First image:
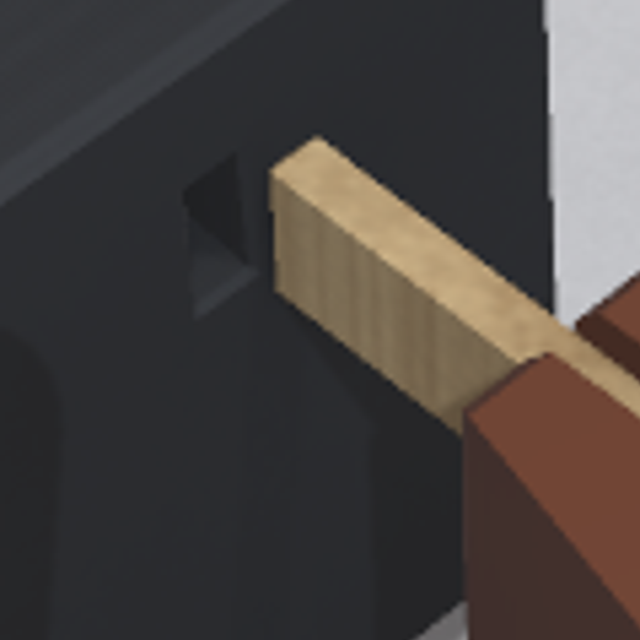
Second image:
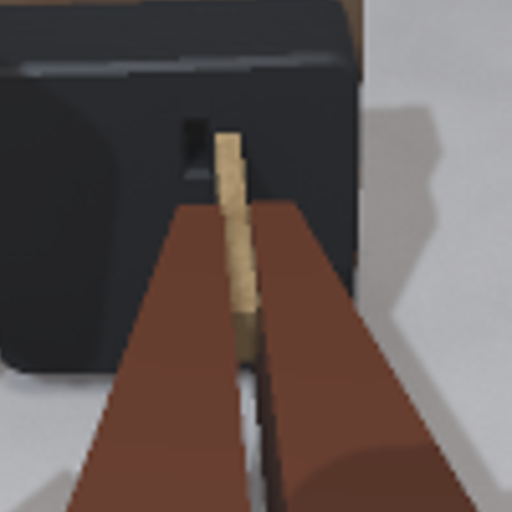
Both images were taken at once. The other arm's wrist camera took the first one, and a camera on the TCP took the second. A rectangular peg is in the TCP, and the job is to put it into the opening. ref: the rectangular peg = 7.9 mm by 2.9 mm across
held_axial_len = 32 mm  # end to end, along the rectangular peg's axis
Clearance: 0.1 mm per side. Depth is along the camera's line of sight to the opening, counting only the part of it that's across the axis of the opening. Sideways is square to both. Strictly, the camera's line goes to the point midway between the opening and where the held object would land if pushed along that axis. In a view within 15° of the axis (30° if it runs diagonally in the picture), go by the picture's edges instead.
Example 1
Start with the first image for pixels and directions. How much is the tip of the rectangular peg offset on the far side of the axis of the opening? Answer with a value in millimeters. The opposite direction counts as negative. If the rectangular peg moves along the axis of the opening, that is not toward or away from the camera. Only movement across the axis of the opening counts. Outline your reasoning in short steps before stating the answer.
The first image: leading end at [290, 209], opening at [222, 232]
The second image: leading end at [226, 157], opening at [196, 148]
Let g be the gap along the axis, d the offset away from the first image's camera, and s the offset downward in the first image
s ≈ -2.7 mm
In the first image it looks 1.7 mm out along the axis: 0.86 g + 0.51 d = 1.7
In the second image it looks 3.8 mm across the axis (right is positive): 0.49 d - 0.87 s = 3.8
Solving: g = 0.2 mm, d = 3.0 mm
Final answer: 3.0

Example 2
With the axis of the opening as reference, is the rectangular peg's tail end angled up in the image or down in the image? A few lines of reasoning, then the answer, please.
Leading end at [290, 209]
10 mm back along its center line: [449, 332]
If it were straight, that would be at [443, 339]
The difference has a component of 8.7 px up in the image
At about 23.14 px/mm, that's 8.7 / 23.14 = 0.4 mm
Its tail end leans asin(0.4 / 10) = 2° that way, so its leading end points down in the image
Final answer: Up

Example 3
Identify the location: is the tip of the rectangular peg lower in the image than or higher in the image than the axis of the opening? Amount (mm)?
Higher, 2.7 mm
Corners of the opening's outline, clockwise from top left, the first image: [188, 192], [241, 154], [254, 271], [202, 309]
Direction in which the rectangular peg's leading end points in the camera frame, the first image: [-0.67, -0.52, 0.54]
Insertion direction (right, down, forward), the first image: [-0.64, -0.54, 0.54]
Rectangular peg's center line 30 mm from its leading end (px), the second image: [242, 325]
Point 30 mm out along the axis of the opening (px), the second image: [195, 318]
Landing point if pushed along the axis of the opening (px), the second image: [226, 156]
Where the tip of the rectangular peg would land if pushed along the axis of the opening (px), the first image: [287, 206]

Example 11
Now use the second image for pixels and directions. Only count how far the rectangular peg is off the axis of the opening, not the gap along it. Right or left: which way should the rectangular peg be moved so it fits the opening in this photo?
left

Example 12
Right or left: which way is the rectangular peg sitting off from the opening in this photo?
right
